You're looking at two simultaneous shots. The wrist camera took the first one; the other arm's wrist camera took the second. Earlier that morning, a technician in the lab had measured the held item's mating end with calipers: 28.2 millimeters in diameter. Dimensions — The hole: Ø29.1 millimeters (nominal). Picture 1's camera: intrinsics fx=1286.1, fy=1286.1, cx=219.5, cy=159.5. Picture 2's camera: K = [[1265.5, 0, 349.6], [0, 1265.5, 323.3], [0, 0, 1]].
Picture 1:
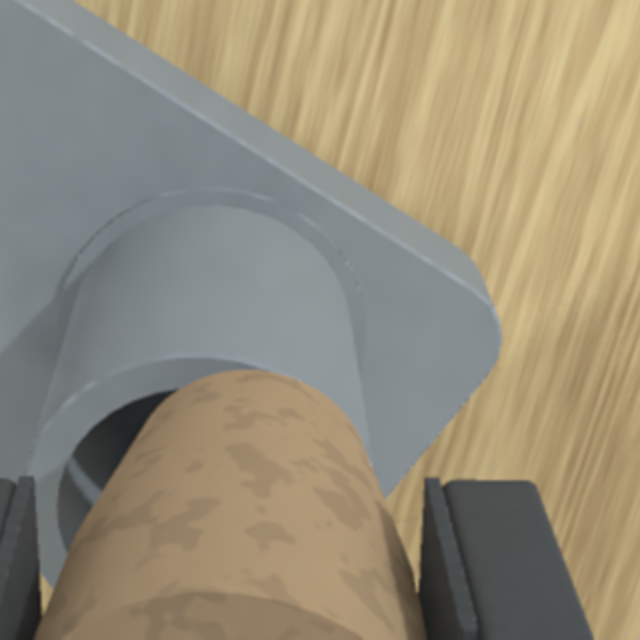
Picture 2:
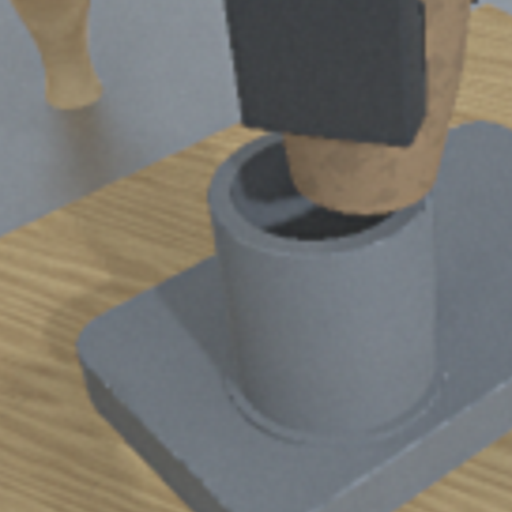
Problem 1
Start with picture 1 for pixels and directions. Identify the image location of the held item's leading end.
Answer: [250, 477]
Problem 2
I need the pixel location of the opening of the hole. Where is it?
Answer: [199, 514]
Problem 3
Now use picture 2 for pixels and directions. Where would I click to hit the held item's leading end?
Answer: [364, 171]
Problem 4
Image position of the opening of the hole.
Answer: [320, 183]
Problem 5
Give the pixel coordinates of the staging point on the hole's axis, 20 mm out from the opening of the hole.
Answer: [310, 76]
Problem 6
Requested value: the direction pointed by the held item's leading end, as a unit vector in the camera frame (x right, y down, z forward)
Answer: [0.00, 0.76, 0.65]
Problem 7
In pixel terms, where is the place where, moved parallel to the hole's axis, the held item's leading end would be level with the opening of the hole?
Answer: [366, 211]
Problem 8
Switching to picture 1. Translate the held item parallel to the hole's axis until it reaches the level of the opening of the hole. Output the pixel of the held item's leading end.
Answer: [250, 434]
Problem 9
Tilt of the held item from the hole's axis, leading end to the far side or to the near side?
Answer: Far side
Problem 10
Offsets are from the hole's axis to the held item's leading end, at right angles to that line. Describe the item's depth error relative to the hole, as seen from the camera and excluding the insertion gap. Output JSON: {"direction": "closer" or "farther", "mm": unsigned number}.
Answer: {"direction": "closer", "mm": 10}
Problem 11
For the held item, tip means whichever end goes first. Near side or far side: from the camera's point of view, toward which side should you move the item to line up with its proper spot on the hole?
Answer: Far side
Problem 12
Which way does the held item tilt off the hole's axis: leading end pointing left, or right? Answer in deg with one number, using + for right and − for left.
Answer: 3
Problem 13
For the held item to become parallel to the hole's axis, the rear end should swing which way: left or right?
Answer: Right
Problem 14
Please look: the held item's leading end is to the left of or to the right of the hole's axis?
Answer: Right
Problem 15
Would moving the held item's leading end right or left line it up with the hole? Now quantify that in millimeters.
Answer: 5 mm left
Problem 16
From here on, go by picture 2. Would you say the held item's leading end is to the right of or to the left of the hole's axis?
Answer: Right
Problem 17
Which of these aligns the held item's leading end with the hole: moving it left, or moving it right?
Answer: Left
